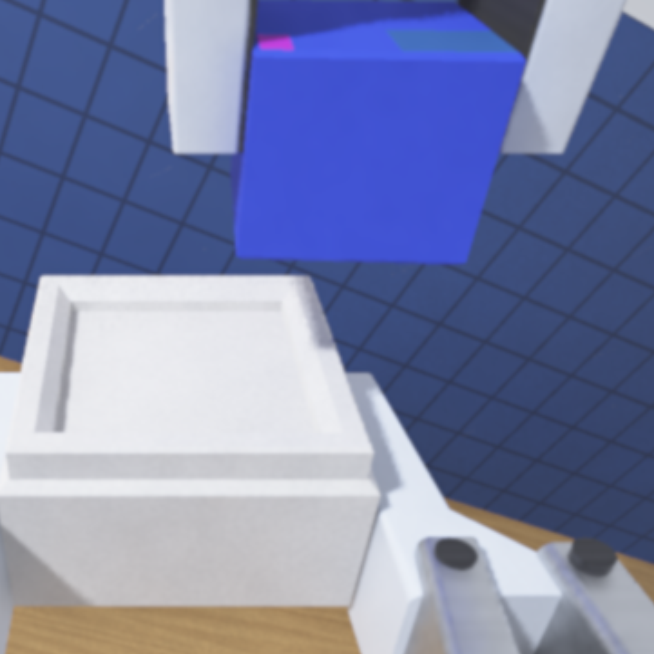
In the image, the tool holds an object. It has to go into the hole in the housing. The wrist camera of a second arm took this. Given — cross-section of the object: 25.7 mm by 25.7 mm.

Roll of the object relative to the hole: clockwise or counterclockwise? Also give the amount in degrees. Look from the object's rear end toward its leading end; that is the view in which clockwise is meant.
Clockwise, 4 degrees
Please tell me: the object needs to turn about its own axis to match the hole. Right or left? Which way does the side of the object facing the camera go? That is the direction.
Right
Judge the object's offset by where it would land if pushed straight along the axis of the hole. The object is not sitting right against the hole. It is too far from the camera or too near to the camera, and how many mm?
Too far from the camera, by 7.1 mm.
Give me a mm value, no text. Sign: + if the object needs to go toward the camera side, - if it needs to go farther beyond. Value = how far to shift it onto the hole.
7.1
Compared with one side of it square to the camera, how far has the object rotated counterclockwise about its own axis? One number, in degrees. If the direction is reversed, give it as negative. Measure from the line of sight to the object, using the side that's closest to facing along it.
11
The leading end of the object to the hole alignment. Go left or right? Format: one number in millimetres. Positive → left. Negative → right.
18.0
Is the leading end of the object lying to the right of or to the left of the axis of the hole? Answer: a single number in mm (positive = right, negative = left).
18.0
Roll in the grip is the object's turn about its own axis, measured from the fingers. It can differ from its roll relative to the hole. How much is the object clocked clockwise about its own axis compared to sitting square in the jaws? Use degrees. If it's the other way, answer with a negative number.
4
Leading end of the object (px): [334, 217]
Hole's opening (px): [181, 348]
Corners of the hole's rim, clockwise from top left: [69, 290], [284, 290], [324, 423], [50, 423]
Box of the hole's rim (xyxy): [50, 290, 324, 423]
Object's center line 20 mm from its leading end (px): [364, 43]
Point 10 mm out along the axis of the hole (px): [184, 282]
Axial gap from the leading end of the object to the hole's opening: 17.1 mm
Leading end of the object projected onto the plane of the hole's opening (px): [314, 333]
